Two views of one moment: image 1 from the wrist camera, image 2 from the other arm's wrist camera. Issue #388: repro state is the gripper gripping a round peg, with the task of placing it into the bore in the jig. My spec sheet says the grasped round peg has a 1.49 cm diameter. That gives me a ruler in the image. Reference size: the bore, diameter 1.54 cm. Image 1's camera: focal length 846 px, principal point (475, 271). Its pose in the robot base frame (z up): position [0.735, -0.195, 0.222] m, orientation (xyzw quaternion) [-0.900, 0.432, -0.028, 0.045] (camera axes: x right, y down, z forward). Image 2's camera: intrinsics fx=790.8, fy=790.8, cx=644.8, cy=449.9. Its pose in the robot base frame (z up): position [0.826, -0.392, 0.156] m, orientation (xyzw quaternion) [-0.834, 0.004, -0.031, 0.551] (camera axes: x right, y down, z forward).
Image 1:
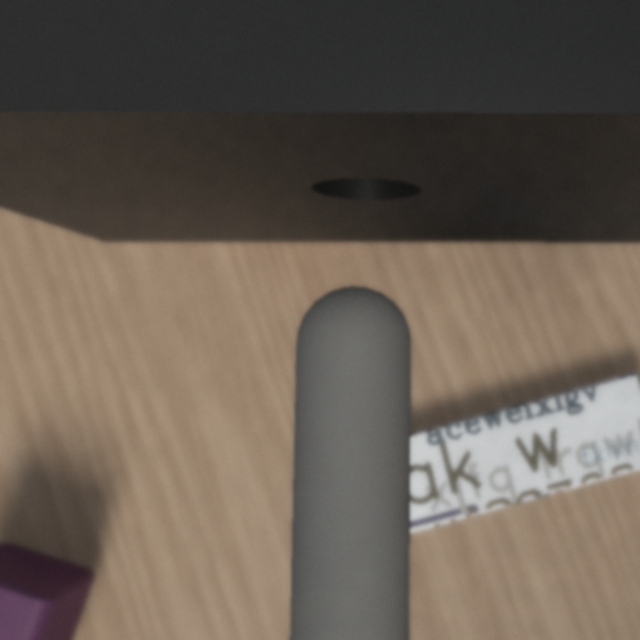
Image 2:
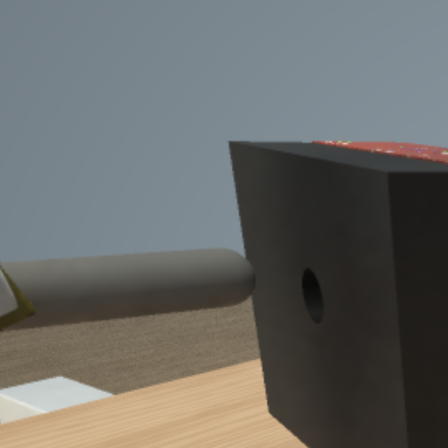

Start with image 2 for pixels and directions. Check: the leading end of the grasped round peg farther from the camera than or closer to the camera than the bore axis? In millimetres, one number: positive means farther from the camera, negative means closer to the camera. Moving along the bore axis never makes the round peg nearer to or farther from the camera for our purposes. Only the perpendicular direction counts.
-1

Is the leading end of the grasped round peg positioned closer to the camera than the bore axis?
Yes

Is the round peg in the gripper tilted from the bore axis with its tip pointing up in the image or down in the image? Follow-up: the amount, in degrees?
0°

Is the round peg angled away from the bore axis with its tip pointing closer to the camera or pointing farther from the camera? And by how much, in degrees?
0°
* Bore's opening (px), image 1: (366, 189)
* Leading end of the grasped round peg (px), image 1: (355, 287)
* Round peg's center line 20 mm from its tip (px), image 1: (352, 442)
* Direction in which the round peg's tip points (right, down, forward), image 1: [0.00, -1.00, 0.10]
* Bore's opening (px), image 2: (312, 296)
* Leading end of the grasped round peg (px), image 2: (253, 274)
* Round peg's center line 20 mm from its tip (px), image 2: (168, 282)
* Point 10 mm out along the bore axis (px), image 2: (275, 300)
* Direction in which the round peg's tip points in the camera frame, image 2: [0.75, -0.23, 0.61]
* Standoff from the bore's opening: 14 mm
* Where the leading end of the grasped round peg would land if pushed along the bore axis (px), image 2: (308, 270)
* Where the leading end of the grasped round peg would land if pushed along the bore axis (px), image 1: (356, 178)

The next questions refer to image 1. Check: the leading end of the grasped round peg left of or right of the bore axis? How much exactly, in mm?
1 mm left

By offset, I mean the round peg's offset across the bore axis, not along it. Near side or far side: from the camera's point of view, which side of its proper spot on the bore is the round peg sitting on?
Near side
